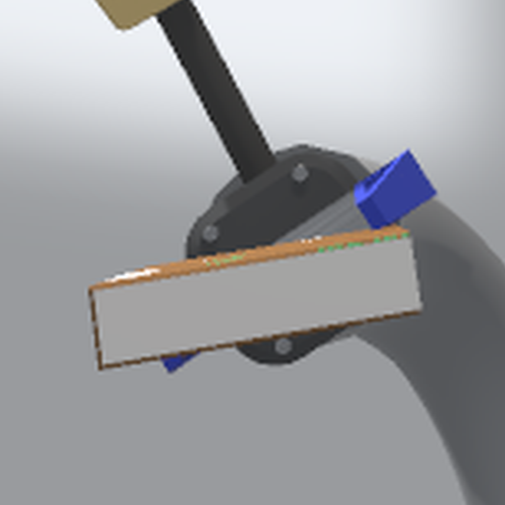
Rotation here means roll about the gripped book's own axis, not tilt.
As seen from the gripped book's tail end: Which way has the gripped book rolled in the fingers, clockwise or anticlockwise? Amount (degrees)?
Anticlockwise, 24°
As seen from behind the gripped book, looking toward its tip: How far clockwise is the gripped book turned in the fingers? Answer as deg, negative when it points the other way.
-24
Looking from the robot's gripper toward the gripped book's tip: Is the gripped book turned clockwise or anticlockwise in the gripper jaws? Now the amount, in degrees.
Anticlockwise, 24°
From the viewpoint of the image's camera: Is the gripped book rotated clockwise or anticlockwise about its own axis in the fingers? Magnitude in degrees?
Clockwise, 24°
